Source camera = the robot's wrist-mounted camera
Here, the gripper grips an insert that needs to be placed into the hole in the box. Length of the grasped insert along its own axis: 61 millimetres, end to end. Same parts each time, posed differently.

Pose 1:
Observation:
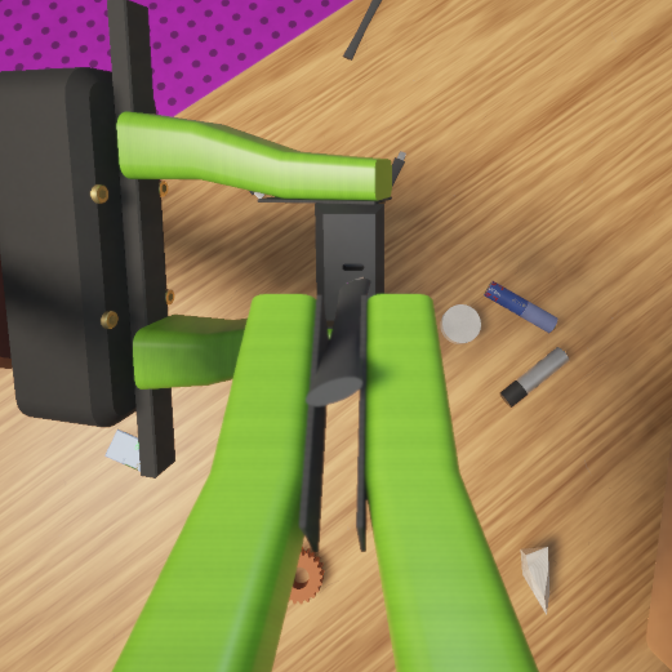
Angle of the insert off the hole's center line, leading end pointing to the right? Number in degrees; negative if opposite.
0

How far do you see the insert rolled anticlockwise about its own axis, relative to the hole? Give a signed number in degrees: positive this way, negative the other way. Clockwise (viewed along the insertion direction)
21

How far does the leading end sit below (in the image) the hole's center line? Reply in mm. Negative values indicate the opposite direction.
1.4

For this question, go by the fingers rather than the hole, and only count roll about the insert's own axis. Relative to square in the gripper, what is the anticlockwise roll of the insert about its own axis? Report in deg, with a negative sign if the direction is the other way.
21

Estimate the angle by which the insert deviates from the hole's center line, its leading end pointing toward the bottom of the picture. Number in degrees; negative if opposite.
0

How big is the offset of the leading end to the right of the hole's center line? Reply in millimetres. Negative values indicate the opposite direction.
1.1

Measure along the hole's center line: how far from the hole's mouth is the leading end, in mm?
Unclear from nearly end-on: roughly 0 to 12 mm. A side view would help.

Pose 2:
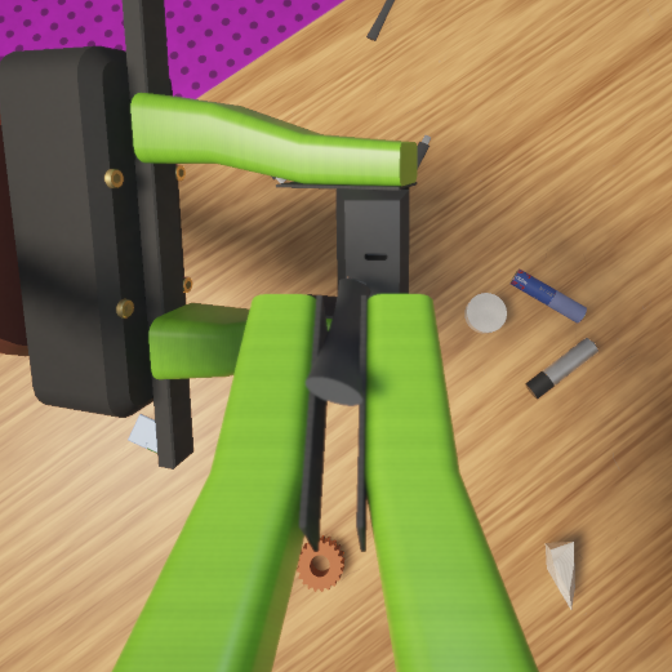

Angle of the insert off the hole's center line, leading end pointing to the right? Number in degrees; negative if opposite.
-2

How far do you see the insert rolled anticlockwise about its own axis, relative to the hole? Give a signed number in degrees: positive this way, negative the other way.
-21

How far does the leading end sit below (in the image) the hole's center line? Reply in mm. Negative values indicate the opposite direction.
5.1

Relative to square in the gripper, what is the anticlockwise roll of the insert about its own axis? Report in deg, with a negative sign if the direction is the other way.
-21

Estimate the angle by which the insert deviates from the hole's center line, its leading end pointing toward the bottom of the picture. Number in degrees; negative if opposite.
2

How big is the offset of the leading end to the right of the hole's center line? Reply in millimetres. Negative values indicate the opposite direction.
-4.3

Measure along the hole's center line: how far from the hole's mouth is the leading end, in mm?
Unclear from nearly end-on: roughly 0 to 5 mm. A side view would help.
